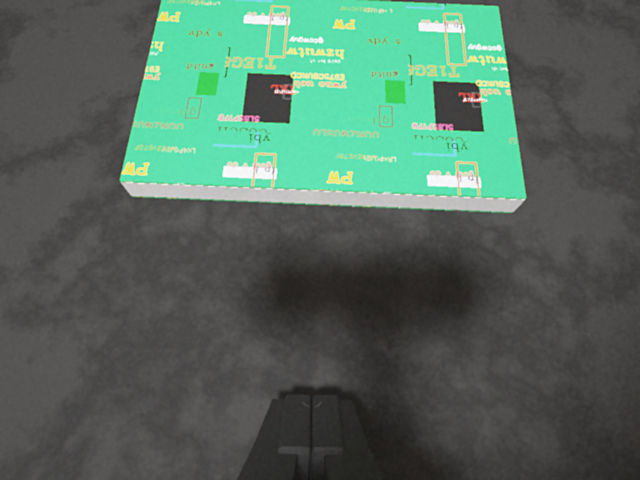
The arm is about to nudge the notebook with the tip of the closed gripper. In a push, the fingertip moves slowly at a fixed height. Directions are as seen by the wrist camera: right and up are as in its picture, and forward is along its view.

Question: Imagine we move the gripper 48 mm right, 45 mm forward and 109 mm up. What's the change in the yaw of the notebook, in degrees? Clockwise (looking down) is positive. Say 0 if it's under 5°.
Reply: -36
